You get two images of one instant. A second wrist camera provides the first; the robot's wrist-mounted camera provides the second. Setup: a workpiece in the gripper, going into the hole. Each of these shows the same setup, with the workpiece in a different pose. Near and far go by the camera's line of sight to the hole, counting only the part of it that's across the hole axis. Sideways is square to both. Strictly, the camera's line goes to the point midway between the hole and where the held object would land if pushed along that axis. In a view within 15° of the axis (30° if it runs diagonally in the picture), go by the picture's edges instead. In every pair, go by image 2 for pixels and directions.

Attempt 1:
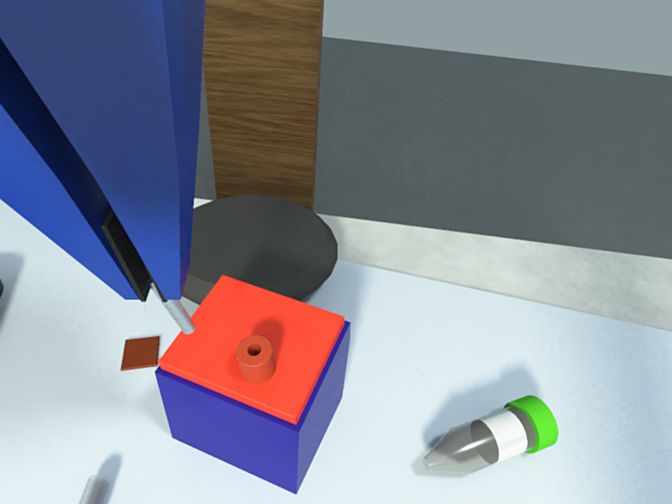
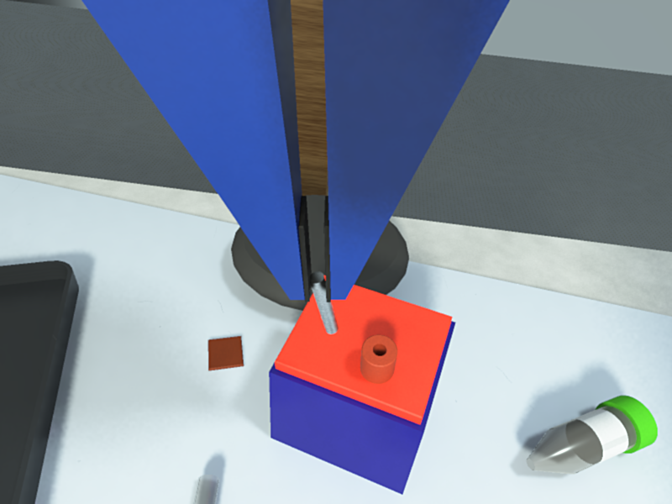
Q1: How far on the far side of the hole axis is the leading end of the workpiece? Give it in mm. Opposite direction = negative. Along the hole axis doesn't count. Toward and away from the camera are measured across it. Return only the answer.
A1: -6.8
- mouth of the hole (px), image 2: [379, 349]
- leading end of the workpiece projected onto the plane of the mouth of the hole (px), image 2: [332, 362]

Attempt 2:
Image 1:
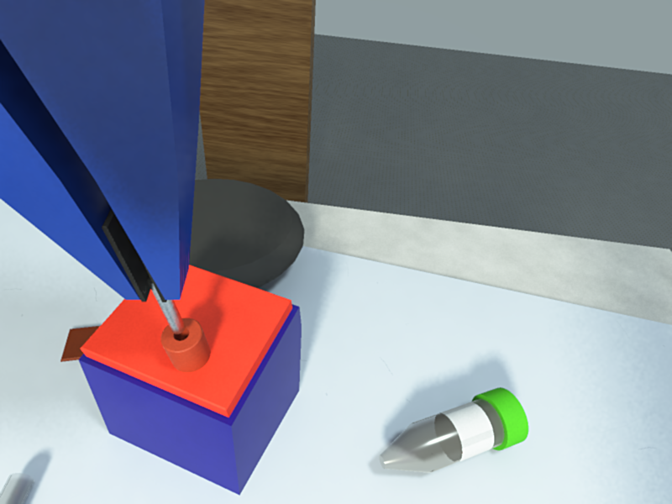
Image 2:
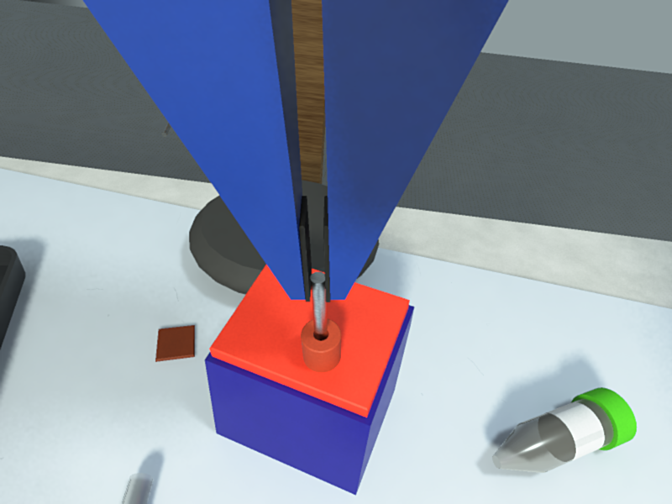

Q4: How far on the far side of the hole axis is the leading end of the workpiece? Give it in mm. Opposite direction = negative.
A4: 0.0

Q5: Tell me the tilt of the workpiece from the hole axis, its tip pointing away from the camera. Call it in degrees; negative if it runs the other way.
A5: 0
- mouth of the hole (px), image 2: [321, 334]
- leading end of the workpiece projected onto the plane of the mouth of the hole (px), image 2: [321, 334]

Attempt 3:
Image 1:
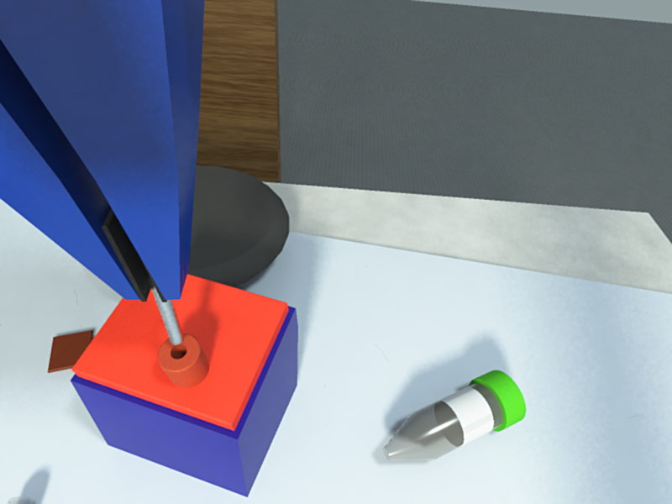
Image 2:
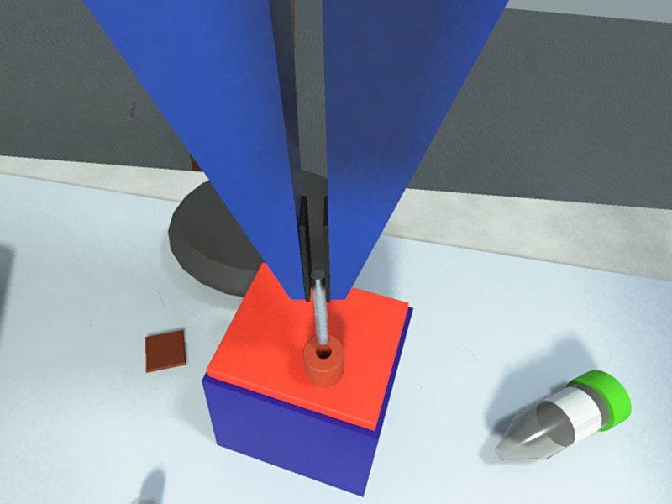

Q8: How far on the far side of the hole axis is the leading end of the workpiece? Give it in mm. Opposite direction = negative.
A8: 2.9

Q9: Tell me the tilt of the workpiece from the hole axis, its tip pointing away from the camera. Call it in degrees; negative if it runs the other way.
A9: -17
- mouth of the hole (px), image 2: [323, 351]
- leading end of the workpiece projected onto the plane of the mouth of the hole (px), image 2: [322, 343]

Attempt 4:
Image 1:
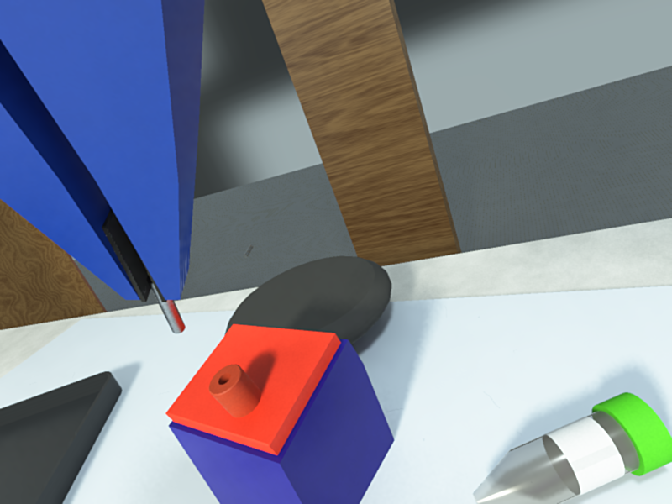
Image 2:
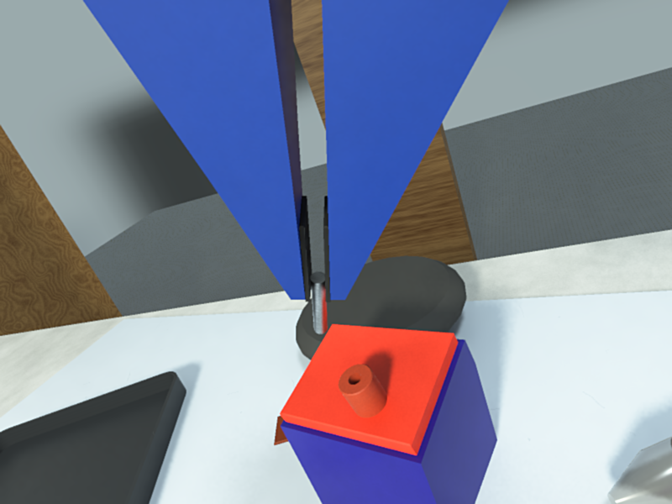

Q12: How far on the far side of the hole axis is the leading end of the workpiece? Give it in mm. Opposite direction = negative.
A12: 0.1

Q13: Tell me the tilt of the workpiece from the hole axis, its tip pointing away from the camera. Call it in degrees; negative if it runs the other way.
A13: 24
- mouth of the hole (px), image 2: [354, 378]
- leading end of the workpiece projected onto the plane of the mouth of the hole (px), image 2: [354, 378]

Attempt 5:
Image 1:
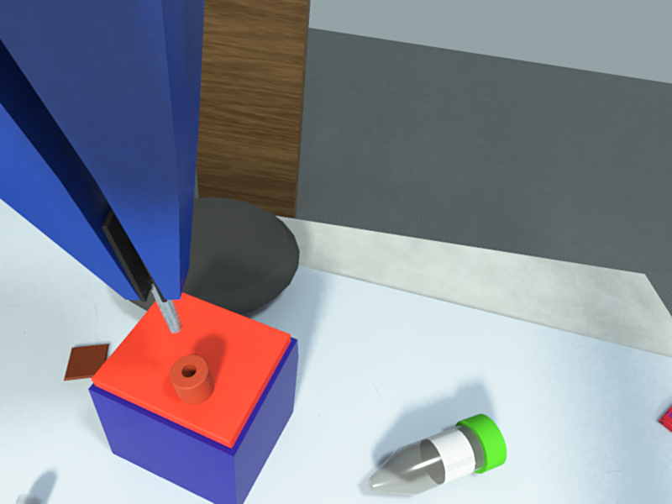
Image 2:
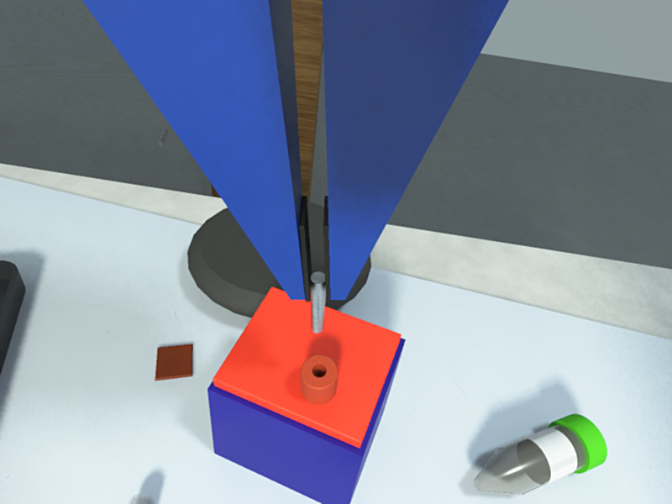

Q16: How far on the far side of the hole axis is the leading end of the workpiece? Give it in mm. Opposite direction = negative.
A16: 4.7

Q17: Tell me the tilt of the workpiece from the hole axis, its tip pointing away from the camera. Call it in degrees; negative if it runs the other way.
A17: 0
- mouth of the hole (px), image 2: [319, 370]
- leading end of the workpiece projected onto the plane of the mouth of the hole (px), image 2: [317, 359]
